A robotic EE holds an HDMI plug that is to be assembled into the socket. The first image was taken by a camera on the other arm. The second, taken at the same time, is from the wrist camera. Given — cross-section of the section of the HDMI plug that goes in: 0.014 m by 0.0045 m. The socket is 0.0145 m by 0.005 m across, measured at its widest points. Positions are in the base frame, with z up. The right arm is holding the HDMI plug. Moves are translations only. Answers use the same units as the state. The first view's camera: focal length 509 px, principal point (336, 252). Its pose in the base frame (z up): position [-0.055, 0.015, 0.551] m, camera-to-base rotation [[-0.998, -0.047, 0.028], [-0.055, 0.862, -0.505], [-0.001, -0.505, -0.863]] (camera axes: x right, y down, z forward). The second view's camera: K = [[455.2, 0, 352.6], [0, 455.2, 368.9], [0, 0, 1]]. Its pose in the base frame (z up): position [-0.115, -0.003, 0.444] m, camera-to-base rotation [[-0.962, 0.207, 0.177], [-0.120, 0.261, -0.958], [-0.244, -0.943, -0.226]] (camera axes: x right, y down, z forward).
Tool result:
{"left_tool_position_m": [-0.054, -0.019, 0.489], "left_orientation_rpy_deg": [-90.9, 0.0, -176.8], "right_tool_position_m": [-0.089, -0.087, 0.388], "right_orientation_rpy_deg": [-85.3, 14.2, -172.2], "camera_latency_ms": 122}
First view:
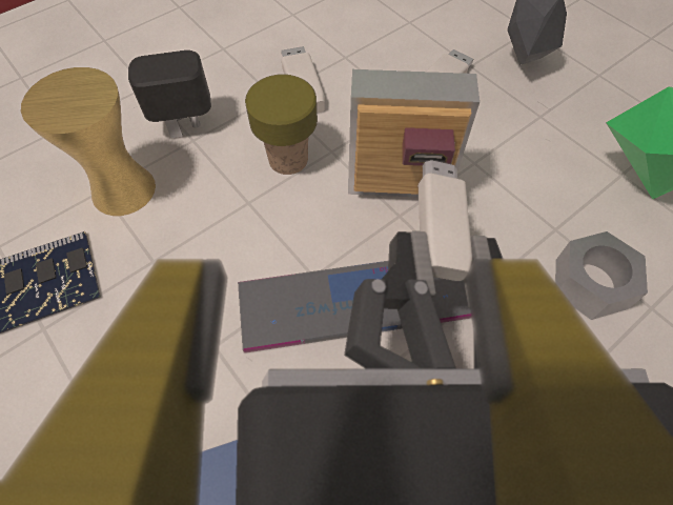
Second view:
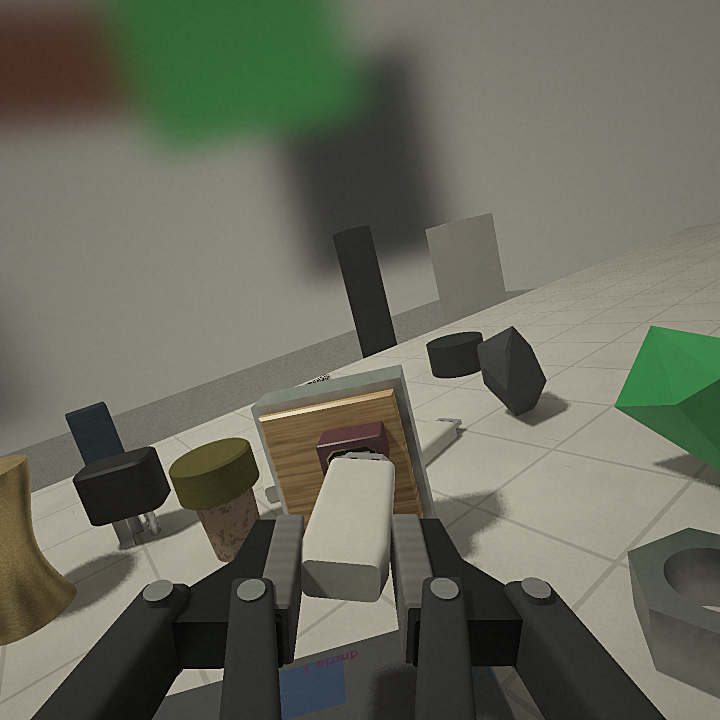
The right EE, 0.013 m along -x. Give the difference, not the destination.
[-0.013, 0.000, 0.000]
